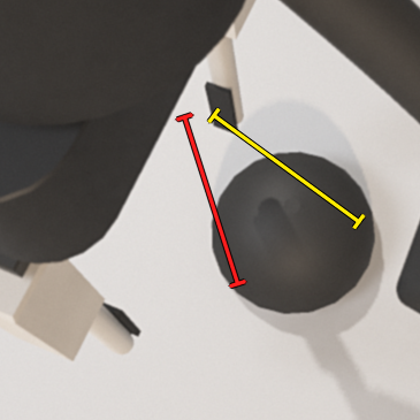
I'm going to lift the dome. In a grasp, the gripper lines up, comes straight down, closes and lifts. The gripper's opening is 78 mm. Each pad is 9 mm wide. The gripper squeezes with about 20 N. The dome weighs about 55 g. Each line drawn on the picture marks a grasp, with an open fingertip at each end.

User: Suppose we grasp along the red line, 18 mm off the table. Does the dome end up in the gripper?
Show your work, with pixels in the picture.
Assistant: Open fingertips: (184, 117) and (237, 283)
Way in: clear.
The fingers overlap it by 7 mm from their tips.
They only catch its edge, so the first finger pushes it aside.
Answer: No
